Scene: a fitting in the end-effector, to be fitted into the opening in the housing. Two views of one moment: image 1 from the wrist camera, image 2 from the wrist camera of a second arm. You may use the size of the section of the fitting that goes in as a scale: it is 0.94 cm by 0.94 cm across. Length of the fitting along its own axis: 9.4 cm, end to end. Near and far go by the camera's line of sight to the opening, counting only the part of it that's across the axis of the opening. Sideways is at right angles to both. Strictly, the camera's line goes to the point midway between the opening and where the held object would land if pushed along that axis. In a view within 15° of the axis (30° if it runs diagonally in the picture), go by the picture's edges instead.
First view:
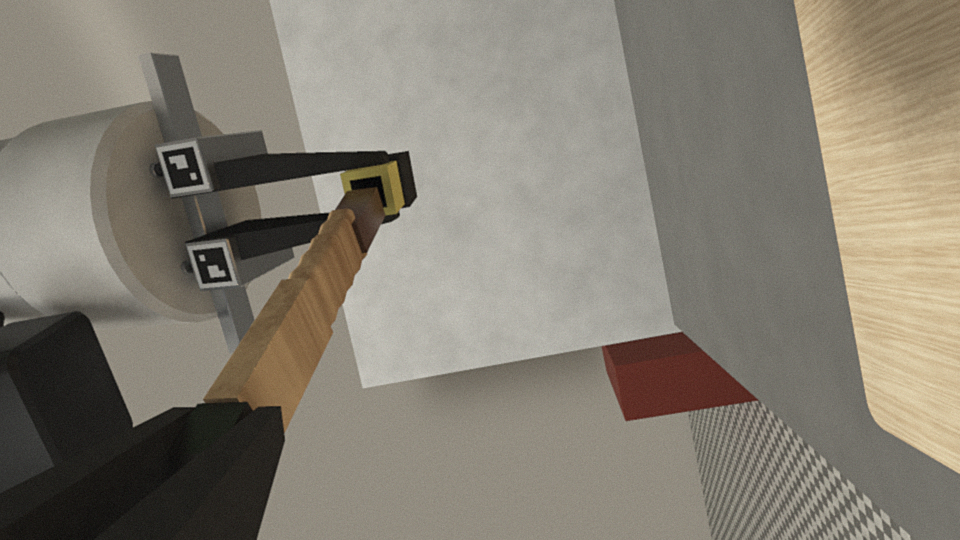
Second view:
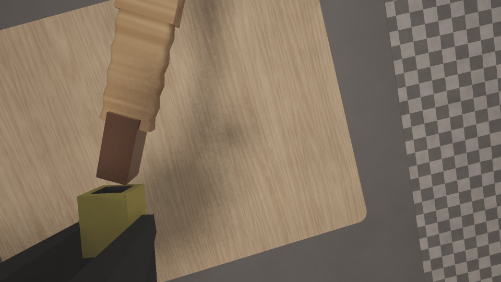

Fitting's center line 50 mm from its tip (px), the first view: (306, 309)
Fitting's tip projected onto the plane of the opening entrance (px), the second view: (119, 189)
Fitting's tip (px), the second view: (118, 176)
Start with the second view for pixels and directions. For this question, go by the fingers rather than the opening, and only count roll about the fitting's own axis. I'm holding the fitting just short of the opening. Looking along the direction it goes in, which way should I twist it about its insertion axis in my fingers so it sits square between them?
Clockwise
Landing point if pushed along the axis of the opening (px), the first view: (369, 200)
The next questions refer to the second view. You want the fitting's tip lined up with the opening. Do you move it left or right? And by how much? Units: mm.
Left, 2 mm
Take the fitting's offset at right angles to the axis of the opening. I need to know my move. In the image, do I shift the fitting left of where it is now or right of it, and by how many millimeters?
Left of it, 2 mm
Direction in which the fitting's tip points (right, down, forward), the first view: [0.12, -0.59, 0.80]
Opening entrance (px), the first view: (368, 193)
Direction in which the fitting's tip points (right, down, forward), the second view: [-0.28, 0.93, 0.23]
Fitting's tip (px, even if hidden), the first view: (366, 202)
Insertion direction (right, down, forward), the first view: [0.01, -0.28, 0.96]
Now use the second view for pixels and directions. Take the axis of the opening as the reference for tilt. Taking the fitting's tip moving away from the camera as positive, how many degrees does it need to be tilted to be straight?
-17°
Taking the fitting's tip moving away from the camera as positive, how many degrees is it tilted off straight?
17°
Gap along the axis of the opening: 4 mm
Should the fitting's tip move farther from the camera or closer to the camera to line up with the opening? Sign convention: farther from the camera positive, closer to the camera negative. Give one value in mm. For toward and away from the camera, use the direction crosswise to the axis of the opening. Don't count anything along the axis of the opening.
1
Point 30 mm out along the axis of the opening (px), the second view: (105, 95)
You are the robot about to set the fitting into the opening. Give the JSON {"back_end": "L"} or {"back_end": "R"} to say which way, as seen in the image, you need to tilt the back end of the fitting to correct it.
{"back_end": "L"}
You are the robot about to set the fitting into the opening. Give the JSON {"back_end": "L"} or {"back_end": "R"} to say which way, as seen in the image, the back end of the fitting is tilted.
{"back_end": "R"}
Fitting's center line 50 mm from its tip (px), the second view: (148, 14)
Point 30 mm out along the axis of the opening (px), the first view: (345, 210)
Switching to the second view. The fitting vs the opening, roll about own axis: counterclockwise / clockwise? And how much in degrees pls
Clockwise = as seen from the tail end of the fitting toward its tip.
0°
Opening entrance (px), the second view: (113, 189)
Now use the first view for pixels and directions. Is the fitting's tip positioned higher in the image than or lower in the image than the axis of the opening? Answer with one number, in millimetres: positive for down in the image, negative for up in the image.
2
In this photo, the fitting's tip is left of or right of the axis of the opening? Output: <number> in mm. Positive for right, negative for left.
0
